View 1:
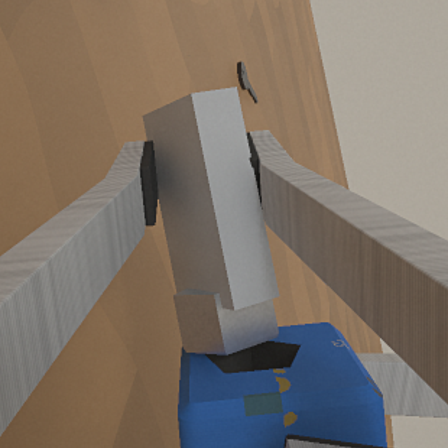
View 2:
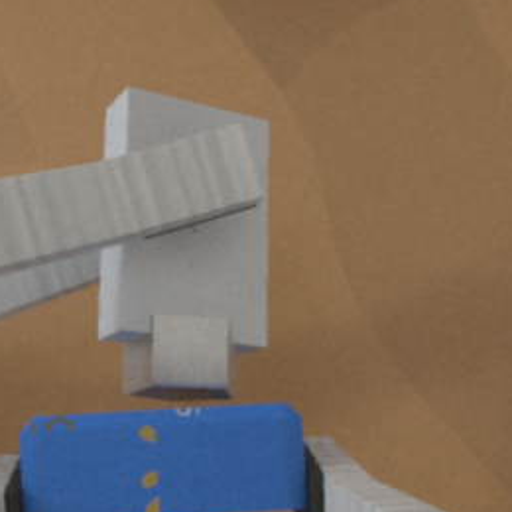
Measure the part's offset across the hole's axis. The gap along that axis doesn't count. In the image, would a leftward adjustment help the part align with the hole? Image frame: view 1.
No
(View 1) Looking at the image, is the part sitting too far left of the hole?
Yes
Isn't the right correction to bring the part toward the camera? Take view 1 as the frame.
Yes
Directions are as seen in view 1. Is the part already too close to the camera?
No
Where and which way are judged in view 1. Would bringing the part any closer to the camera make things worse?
No
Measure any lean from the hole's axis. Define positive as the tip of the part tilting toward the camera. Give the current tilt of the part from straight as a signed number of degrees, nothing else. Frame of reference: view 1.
4
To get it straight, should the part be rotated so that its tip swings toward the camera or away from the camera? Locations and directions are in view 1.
Away from the camera
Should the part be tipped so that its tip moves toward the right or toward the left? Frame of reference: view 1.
Its tip should move toward the left.
